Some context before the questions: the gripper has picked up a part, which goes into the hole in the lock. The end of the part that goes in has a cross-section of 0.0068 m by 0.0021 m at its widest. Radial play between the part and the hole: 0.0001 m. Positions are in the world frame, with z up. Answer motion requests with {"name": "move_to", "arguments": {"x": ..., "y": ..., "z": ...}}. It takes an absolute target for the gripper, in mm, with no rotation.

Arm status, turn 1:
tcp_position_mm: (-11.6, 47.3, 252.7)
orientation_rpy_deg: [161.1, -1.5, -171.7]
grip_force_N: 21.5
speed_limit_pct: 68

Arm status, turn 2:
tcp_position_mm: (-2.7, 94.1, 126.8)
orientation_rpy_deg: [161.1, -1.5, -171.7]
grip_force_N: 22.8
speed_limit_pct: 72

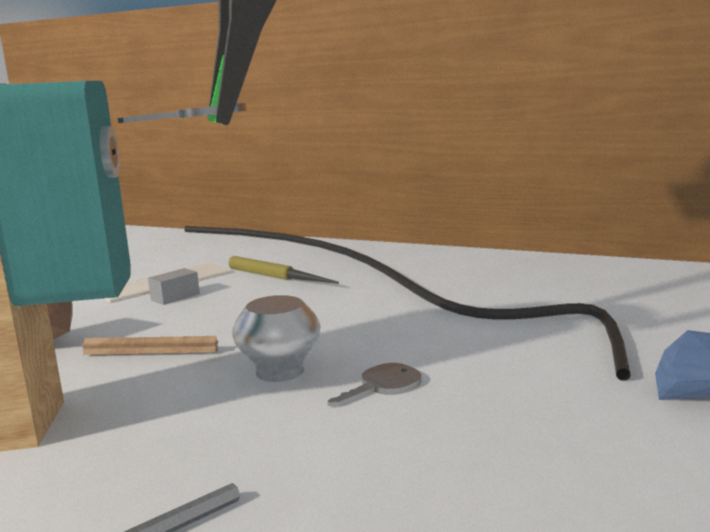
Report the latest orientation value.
[161.1, -1.5, -171.7]
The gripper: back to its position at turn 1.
{"name": "move_to", "arguments": {"x": -11.6, "y": 47.3, "z": 252.7}}
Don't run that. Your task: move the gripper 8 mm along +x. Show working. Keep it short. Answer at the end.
Now at (-2.7, 94.1, 126.8)
Move by (8.0, 0.0, 0.0)
x: -2.7 + 8.0 = 5.3
y: 94.1 + 0.0 = 94.1
z: 126.8 + 0.0 = 126.8
Answer: {"name": "move_to", "arguments": {"x": 5.3, "y": 94.1, "z": 126.8}}
